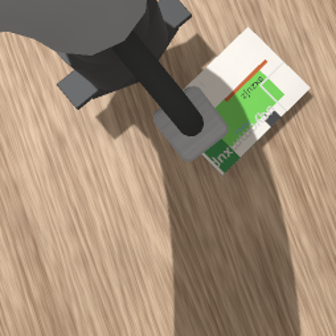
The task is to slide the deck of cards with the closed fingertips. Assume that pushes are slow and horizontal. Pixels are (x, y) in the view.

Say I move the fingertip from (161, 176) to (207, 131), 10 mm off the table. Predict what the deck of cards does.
It slides along with almost no turn.
